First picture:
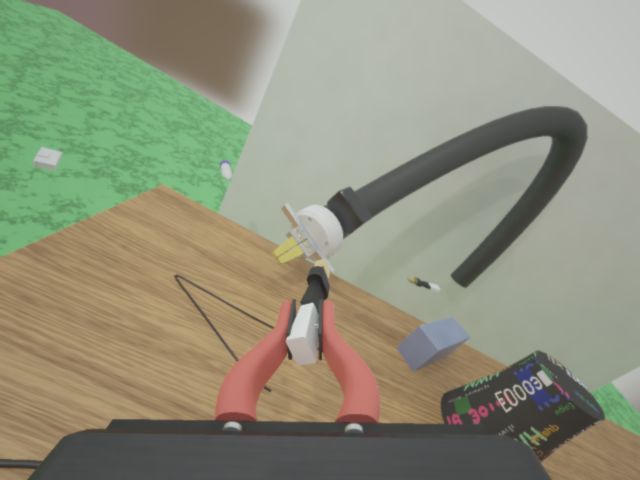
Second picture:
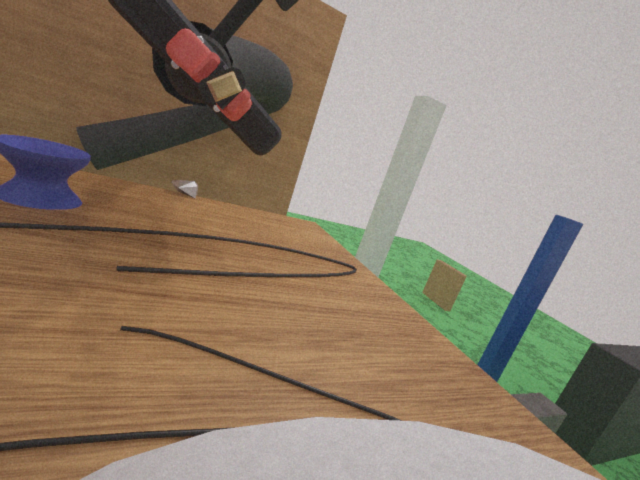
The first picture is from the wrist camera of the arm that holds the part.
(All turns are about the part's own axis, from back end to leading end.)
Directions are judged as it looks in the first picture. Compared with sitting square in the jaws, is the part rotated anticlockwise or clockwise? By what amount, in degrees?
anticlockwise, 20°

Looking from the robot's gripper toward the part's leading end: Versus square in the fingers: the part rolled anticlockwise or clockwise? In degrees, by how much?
anticlockwise, 20°
